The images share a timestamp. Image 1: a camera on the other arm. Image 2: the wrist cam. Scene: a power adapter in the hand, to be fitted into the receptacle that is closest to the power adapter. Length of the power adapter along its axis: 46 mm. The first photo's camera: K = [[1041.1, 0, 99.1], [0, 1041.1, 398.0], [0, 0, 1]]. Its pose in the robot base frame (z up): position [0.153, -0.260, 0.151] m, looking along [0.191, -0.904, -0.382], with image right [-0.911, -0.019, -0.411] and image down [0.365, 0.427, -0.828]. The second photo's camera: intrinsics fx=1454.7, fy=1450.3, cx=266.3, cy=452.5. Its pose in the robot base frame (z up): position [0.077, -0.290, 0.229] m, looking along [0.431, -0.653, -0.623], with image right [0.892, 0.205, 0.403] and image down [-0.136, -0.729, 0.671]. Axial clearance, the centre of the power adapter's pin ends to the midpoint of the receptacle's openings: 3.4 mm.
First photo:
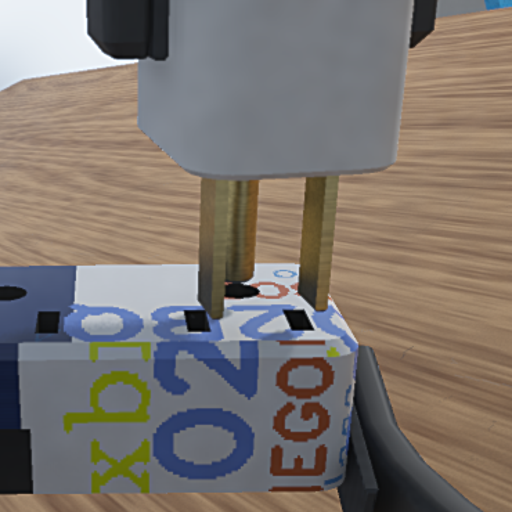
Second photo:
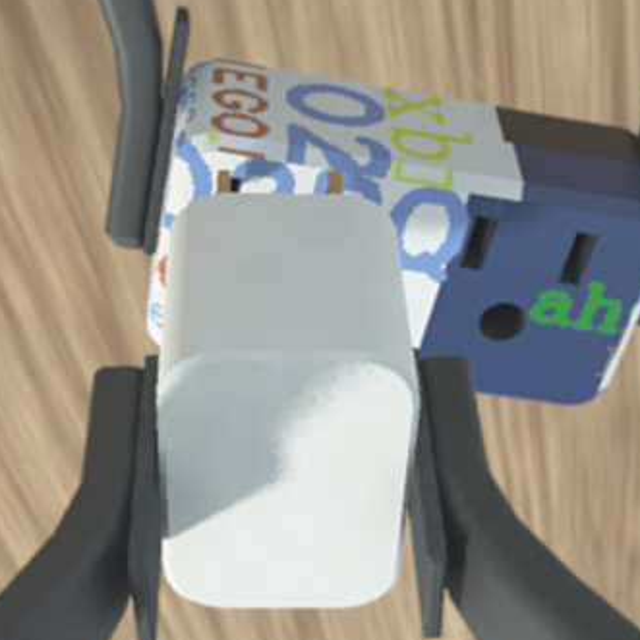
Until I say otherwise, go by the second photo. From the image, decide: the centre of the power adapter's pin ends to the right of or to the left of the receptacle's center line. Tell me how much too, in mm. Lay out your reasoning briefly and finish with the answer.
Tip at (277, 229), receptacle at (269, 247)
Gap along the axis ≈ 3.4 mm
Pushed straight in, it lands at (277, 213)
Its miss has a component of 8.4 px to the right
Scale that way ≈ 8.25 px/mm
Offset = 8.4 / 8.25 = 1.0 mm
=> Right, 1.0 mm
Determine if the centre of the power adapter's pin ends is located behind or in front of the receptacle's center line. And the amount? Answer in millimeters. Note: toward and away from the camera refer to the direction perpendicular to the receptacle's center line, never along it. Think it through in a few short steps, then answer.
The second photo: tip at (277, 229), receptacle at (269, 247)
The first photo: tip at (248, 293), receptacle at (242, 306)
Let g be the gap along the axis, d the offset away from the second photo's camera, and s the offset to the right in the second photo
s ≈ 1.0 mm
In the second photo it looks -2.0 mm out along the axis: 0.56 g + 0.83 d = -2.0
In the first photo it looks 1.5 mm out along the axis: 0.94 g + 0.32 d - 0.12 s = 1.5
Solving: g = 3.3 mm, d = -4.6 mm
=> In front, 4.6 mm
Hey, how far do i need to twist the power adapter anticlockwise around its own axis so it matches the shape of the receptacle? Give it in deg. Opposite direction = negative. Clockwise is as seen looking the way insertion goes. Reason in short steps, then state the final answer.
Across its tip, its midline runs from (217, 229) to (337, 230)
Matched to the receptacle, that would run from (218, 220) to (336, 238)
So it's rolled about 10° anticlockwise
=> -10
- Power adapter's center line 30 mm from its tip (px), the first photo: (261, 40)
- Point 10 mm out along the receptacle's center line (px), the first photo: (246, 231)
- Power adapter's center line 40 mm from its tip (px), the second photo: (284, 455)
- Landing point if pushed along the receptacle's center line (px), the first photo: (247, 319)
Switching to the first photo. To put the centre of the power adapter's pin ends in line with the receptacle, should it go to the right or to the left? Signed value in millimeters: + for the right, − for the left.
-0.7
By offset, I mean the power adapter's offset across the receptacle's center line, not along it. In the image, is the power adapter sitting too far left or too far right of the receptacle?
Right
